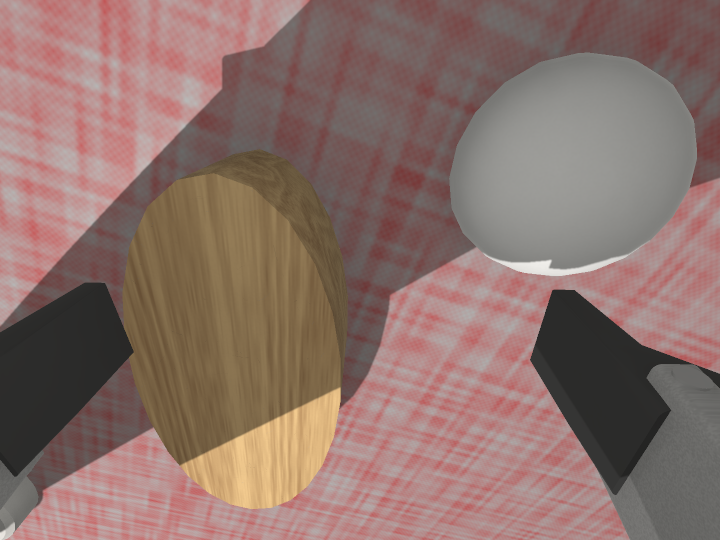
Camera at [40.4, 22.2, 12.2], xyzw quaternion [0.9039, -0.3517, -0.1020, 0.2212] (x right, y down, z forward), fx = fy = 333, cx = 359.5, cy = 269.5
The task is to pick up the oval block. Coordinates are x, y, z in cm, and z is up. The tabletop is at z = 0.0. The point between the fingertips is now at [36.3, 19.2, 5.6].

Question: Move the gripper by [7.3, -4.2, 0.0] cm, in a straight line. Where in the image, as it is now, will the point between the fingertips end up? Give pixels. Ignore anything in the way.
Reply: [704, 258]

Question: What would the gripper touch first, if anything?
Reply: Nothing

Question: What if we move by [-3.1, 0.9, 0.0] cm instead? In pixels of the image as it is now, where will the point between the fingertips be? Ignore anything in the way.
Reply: [223, 364]

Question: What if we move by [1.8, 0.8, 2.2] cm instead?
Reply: [353, 318]

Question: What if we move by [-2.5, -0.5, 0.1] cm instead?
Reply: [274, 386]
